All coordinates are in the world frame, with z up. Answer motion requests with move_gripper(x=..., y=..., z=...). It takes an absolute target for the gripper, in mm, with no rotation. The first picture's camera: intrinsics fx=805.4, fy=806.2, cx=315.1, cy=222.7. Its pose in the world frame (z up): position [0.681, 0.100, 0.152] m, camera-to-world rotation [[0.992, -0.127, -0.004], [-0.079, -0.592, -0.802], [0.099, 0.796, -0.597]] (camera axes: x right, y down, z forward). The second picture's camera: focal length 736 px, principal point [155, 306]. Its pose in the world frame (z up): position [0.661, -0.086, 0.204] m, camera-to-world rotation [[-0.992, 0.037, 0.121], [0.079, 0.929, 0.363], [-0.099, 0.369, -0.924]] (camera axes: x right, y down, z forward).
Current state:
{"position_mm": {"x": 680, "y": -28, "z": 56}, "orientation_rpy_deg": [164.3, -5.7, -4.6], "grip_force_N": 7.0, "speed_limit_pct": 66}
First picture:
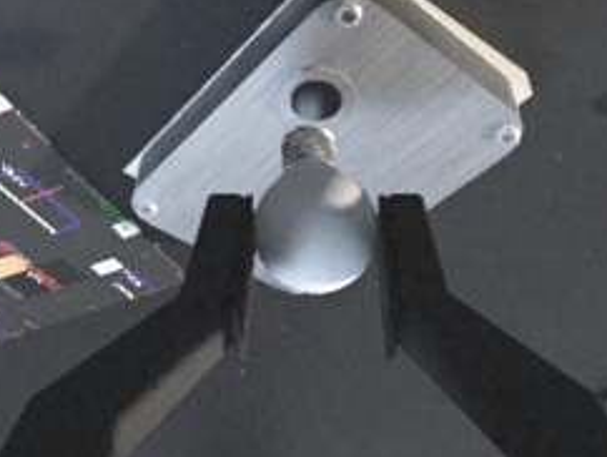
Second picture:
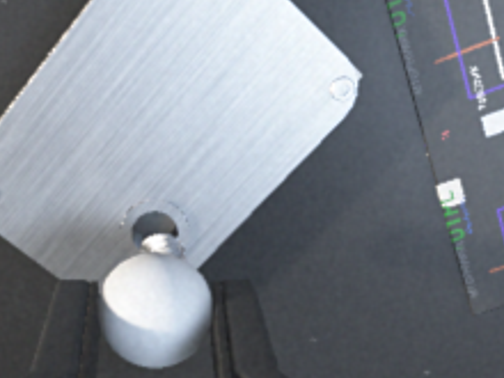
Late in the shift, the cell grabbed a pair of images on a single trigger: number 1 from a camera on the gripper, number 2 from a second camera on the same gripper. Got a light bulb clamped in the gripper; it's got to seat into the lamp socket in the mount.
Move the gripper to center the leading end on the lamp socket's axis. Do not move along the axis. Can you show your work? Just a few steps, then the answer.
Now at {"x": 680, "y": -28, "z": 56}
Move by {"x": 2, "y": 0, "z": 0}
x: 680 + 2 = 682
y: -28 + 0 = -28
z: 56 + 0 = 56
=> move_gripper(x=682, y=-28, z=56)
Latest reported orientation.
[164.3, -5.7, -4.6]
